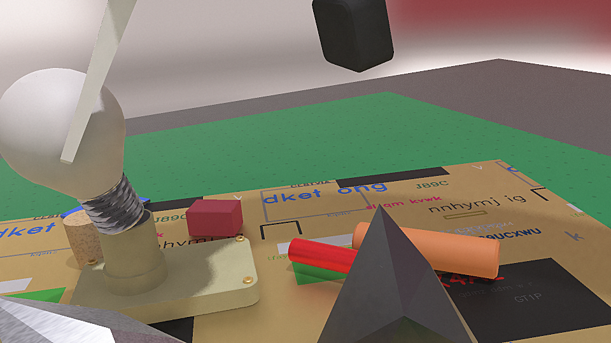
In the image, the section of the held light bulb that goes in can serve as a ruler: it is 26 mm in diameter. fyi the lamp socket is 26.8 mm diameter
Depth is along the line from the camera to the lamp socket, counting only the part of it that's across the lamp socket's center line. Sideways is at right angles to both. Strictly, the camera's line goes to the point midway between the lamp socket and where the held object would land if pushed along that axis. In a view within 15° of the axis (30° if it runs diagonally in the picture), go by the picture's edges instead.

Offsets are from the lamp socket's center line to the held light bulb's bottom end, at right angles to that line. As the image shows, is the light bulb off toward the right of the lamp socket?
No
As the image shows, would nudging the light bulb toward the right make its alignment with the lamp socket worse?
No
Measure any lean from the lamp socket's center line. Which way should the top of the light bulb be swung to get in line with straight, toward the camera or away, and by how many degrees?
Away from the camera, 14°
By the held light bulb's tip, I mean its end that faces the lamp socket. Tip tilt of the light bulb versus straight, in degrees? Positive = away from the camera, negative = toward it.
+14°
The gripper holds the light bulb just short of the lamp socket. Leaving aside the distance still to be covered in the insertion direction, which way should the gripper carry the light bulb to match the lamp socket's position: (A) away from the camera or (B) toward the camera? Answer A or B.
A
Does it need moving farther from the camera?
Yes.
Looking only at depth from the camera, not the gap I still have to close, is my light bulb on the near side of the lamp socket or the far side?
It's on the near side.
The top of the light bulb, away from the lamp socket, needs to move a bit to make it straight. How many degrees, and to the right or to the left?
17° to the right
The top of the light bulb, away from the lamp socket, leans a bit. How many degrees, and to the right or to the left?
17° to the left
